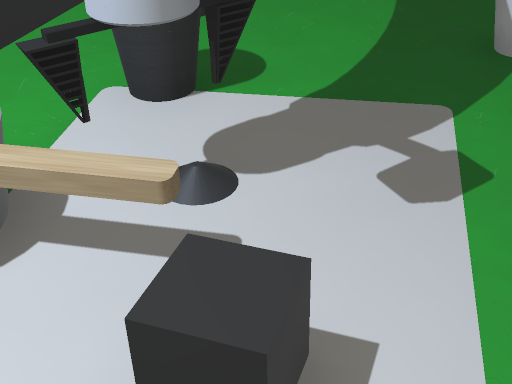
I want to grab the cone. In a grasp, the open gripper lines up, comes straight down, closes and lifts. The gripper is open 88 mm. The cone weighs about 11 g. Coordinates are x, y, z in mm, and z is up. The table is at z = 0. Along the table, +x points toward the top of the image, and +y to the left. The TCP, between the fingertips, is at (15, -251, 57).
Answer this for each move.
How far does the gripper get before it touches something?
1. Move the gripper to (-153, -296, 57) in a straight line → About 40 mm
